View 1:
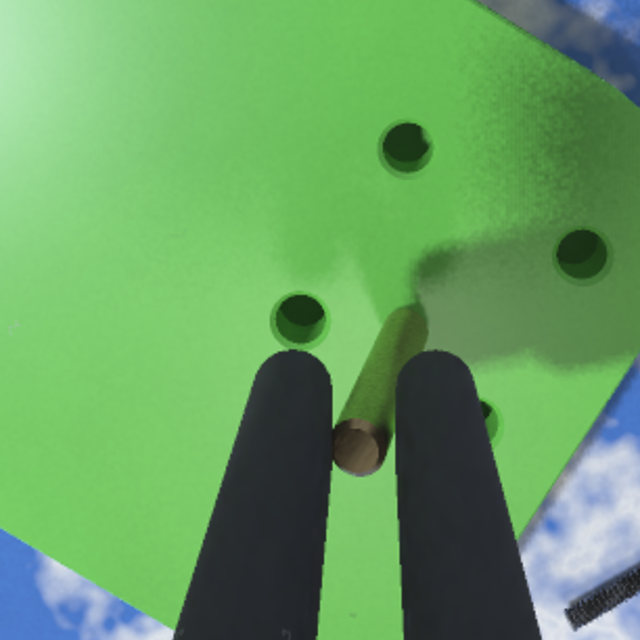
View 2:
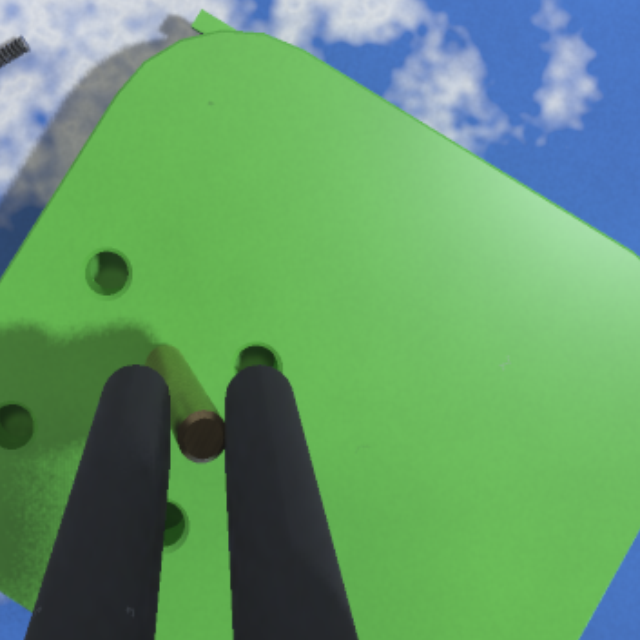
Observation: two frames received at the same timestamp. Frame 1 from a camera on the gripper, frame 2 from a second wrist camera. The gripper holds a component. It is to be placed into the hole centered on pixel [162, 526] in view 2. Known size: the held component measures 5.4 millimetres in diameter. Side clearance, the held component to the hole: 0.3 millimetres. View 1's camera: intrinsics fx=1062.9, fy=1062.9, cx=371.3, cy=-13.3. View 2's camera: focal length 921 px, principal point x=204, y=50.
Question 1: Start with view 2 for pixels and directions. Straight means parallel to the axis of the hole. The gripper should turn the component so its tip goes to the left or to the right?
So the tip goes to the right.

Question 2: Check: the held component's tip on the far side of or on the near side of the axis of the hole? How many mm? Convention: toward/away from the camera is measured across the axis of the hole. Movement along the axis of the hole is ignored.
Near side, 21.2 mm

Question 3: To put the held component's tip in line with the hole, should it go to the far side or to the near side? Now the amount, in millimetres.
Far side, 21.2 mm
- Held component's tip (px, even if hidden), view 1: x=406, y=329
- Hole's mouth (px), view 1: x=408, y=149
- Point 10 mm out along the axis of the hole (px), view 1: x=411, y=169
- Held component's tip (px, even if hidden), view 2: x=164, y=364
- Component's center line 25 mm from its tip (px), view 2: x=196, y=423
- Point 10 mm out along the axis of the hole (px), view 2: x=158, y=560
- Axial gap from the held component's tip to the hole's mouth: 0.5 mm
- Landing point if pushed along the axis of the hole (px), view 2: x=164, y=363
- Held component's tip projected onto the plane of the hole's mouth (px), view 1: x=406, y=327

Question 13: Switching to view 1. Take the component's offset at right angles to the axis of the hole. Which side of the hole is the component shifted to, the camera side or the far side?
The far side, 21.2 mm.

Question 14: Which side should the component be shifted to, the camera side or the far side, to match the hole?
The camera side, 21.2 mm.

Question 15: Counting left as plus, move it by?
-2.3 mm

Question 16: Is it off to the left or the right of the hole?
left

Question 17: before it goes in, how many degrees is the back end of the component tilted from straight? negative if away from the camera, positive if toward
+2°

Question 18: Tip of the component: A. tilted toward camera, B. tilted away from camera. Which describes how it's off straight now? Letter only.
B
